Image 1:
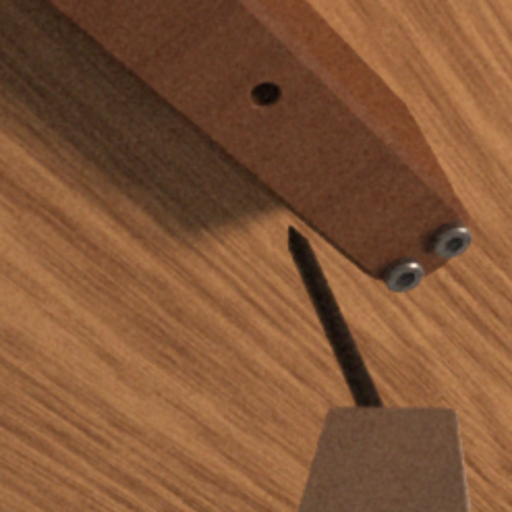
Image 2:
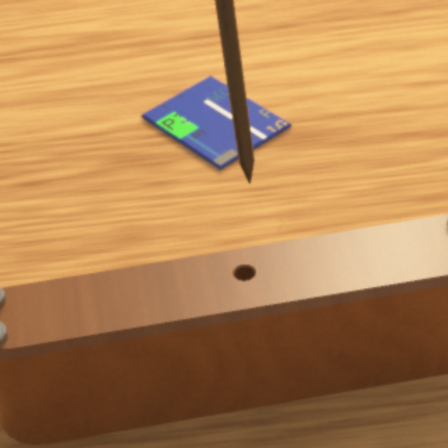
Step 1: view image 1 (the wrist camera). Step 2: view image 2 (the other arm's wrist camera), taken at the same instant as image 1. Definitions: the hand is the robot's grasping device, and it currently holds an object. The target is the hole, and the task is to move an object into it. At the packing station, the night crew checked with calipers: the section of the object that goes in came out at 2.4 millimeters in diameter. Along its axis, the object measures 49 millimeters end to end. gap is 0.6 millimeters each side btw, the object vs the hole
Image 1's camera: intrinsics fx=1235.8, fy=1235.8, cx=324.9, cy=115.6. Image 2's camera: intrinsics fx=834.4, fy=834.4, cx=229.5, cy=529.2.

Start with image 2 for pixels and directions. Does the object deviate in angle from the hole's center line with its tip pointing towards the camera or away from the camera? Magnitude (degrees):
towards, 3°

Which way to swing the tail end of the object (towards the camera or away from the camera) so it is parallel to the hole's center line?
towards

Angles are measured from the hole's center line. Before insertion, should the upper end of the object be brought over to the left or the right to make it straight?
right

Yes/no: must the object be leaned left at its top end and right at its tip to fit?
no

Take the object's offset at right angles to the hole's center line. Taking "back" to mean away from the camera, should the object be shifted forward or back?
back

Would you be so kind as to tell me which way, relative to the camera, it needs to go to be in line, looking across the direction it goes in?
Away from the camera
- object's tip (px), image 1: (290, 226)
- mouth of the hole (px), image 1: (265, 95)
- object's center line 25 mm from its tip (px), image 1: (360, 383)
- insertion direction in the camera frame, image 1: [-0.28, -0.60, 0.75]
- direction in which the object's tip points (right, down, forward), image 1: [-0.28, -0.51, 0.81]
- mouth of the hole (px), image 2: (244, 272)
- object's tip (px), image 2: (249, 183)
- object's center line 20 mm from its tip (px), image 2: (230, 43)
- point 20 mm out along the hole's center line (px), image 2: (239, 168)
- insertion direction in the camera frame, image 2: [0.05, 0.51, 0.86]
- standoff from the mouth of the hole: 19.8 mm
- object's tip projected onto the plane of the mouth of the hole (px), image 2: (253, 285)
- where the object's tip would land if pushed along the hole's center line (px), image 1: (247, 116)

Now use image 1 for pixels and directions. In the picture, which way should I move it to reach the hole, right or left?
right

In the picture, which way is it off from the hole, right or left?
left
